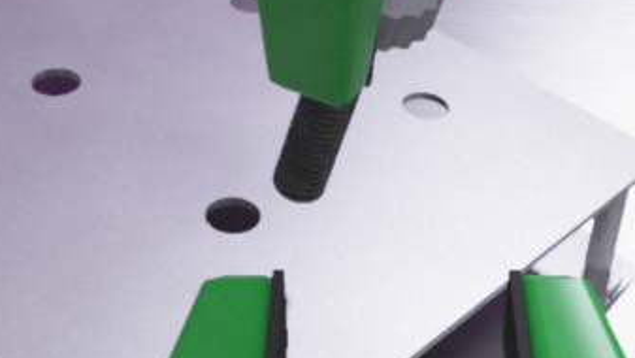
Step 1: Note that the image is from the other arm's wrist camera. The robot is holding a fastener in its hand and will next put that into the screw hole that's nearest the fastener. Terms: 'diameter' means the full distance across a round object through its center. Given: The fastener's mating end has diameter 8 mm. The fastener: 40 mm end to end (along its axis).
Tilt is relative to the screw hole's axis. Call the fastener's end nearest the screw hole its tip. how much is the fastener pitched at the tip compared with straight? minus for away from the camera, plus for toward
-9°
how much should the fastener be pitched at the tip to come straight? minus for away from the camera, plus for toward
+9°
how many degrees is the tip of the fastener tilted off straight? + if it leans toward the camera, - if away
-9°
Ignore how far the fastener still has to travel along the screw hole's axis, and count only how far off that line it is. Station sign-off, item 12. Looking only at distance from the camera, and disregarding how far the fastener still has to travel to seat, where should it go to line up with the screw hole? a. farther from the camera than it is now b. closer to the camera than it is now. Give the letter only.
a
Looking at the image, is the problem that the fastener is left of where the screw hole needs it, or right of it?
It's right of it.
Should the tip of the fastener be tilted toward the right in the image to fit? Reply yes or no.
yes
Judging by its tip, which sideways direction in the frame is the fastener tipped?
Left
